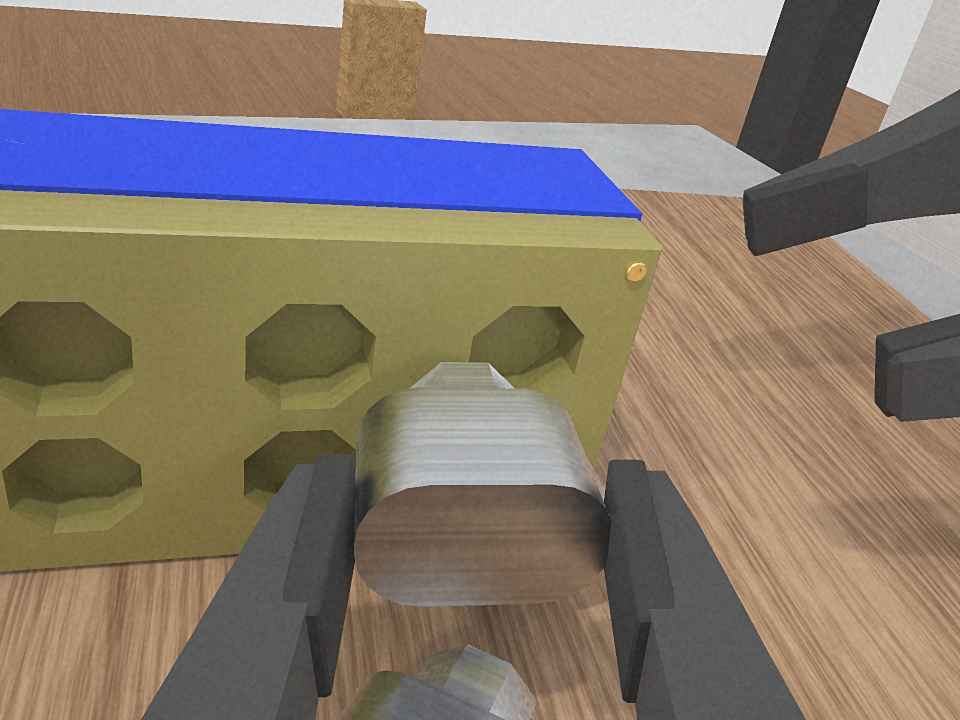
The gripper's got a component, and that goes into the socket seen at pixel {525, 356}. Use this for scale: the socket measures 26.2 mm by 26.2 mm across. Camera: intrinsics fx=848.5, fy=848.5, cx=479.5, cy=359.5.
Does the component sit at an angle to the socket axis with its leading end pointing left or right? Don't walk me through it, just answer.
Right
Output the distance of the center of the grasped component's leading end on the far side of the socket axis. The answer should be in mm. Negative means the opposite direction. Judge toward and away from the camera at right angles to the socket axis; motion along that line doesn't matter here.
-8.1
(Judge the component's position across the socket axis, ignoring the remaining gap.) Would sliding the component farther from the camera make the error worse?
No
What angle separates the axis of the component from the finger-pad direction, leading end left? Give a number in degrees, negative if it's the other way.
7
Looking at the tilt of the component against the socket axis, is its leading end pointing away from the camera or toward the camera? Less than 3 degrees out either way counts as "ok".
Away
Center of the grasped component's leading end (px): (460, 409)
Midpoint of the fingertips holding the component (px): (480, 497)
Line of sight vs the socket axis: 39 degrees
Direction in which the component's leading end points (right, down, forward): [-0.11, -0.47, 0.88]
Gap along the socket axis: 16.7 mm
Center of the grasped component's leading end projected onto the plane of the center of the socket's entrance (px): (442, 362)
